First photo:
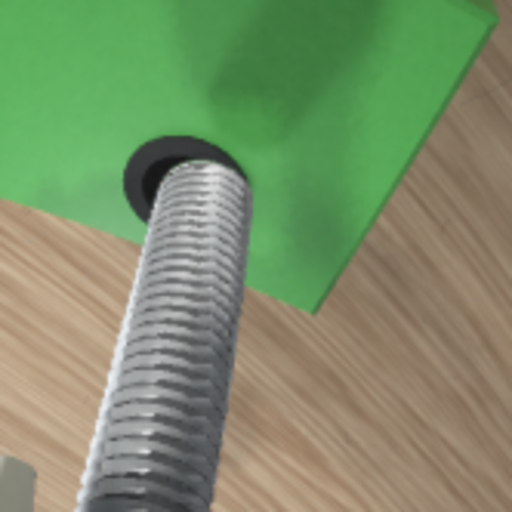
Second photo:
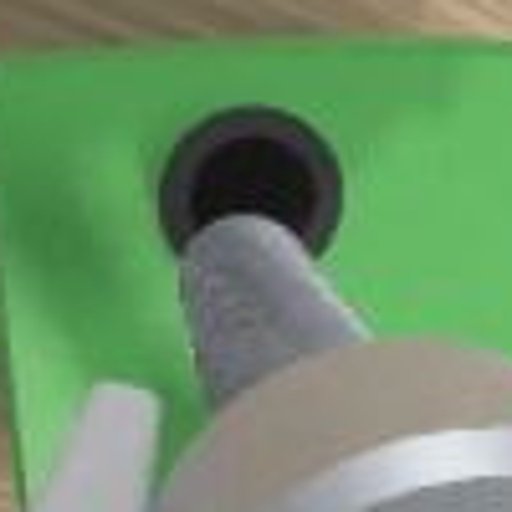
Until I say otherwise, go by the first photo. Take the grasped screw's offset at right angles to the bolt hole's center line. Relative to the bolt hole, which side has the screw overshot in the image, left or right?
Right
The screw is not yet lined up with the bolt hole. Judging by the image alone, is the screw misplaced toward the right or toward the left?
Toward the right
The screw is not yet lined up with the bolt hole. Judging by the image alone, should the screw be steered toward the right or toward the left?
Toward the left
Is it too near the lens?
Yes
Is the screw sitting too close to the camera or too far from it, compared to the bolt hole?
Too close
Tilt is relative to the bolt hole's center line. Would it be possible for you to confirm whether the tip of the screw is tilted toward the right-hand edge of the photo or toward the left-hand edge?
It is tilted toward the left-hand edge.
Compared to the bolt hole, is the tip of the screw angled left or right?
Left.
